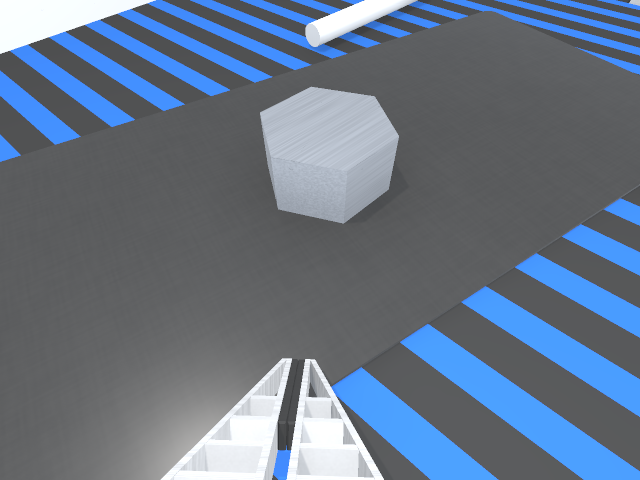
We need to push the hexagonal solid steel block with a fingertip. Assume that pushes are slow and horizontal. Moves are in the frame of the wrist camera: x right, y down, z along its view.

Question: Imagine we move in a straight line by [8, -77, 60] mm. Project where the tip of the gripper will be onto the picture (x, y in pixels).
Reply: [320, 182]

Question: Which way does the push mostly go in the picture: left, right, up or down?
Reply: up

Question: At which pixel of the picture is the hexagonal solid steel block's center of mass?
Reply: [326, 152]

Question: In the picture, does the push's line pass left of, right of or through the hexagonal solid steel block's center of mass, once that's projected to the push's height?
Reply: Through it

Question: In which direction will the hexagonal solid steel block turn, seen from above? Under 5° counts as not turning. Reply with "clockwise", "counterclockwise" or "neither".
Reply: neither
